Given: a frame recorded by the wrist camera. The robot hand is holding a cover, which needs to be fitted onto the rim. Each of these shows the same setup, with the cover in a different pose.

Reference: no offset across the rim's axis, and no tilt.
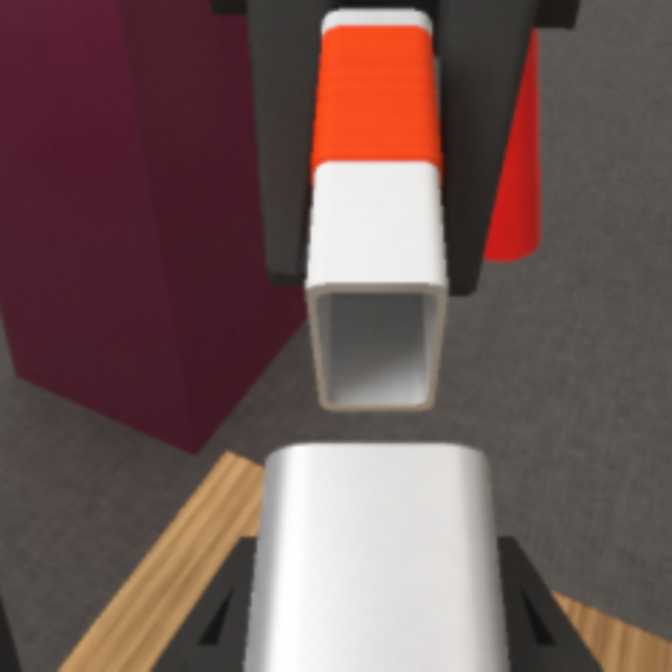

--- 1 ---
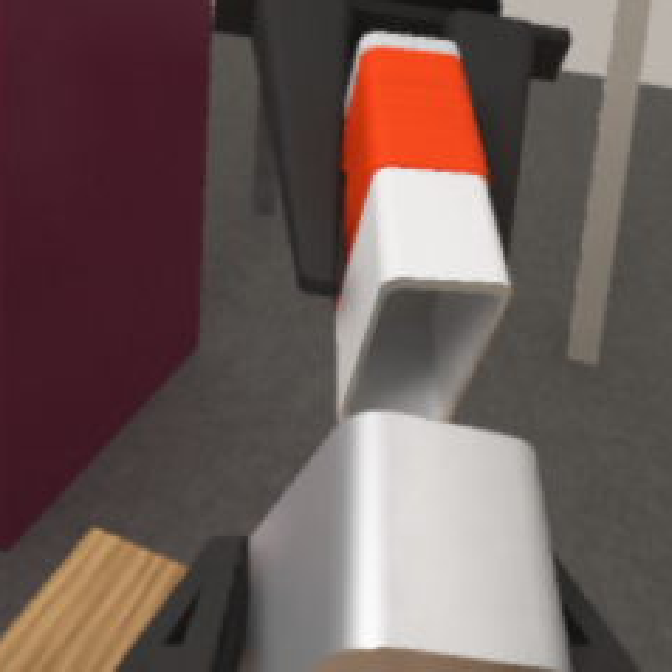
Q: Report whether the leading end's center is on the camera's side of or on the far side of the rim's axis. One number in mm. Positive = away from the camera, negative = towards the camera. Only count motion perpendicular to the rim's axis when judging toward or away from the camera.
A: -2

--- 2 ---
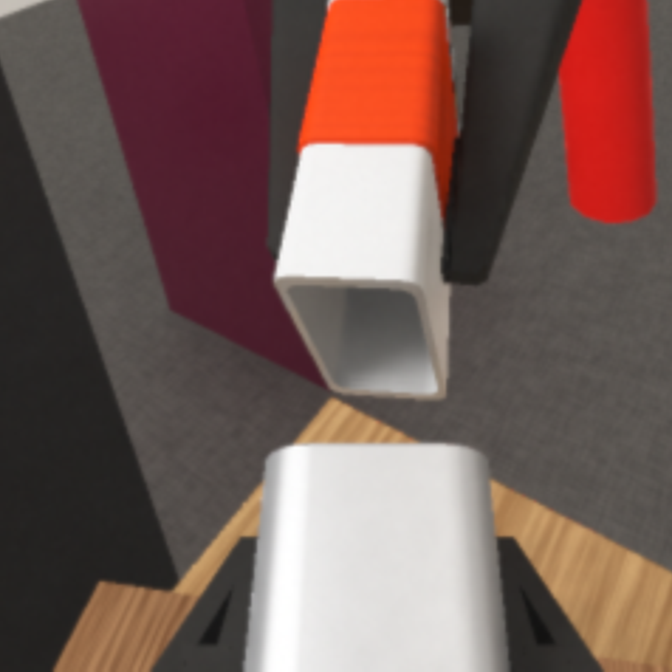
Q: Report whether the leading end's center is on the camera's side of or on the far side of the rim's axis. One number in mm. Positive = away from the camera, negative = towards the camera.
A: 6

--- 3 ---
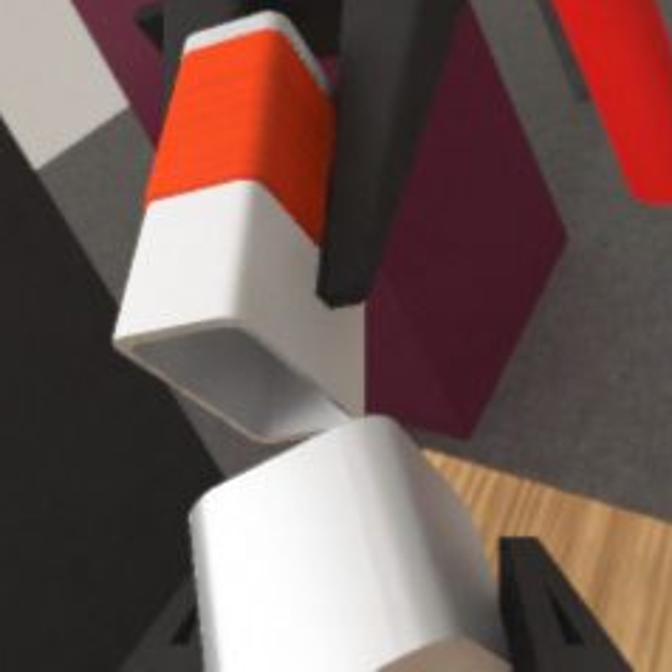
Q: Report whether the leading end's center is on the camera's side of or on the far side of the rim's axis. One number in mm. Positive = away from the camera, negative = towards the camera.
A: 2

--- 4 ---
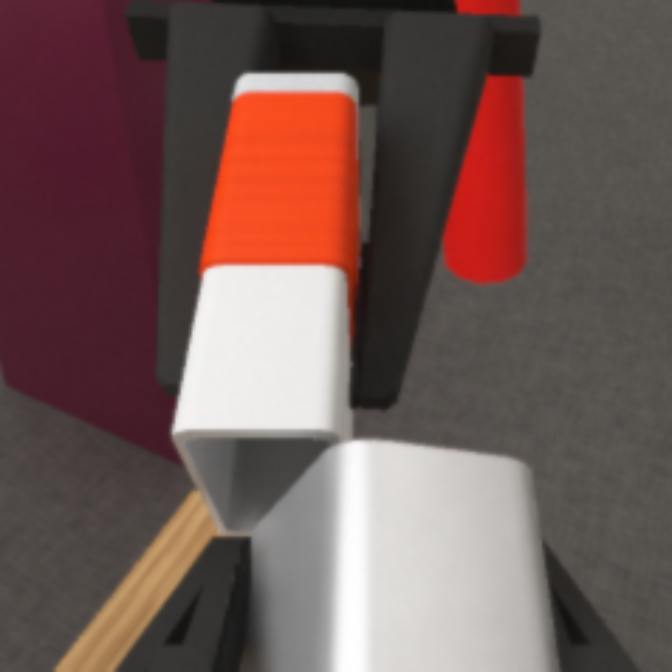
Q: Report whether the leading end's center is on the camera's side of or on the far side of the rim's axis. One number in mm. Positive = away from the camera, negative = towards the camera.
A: 1
